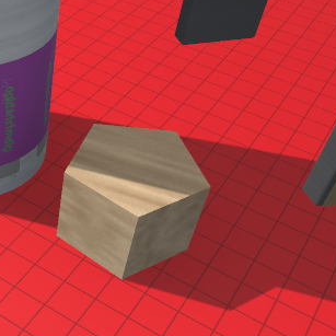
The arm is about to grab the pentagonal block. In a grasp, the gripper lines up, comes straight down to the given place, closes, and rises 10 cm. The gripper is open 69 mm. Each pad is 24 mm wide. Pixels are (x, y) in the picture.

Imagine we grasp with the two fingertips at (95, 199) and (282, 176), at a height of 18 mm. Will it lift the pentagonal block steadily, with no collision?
No
